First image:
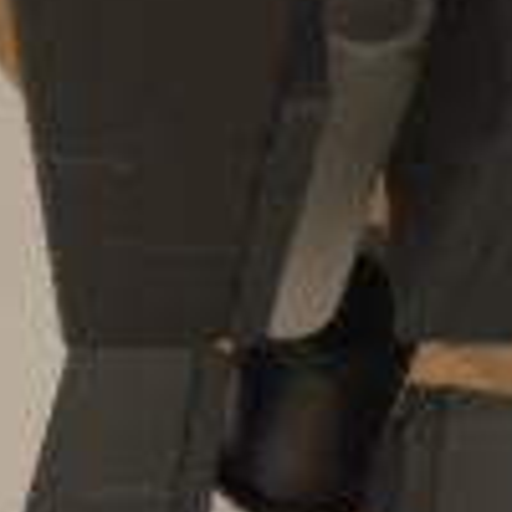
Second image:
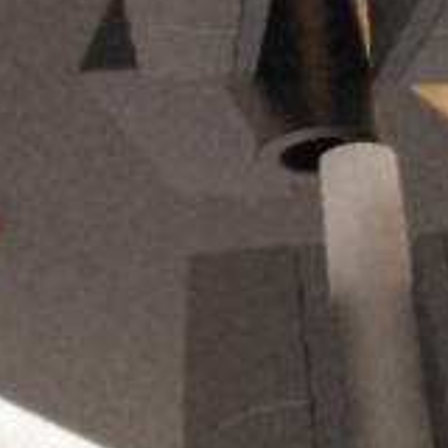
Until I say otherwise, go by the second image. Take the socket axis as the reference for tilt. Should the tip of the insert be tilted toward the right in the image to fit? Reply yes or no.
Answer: no
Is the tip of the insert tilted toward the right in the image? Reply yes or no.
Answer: yes
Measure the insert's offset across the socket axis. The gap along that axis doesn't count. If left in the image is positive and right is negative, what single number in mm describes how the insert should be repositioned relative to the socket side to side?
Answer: +4 mm
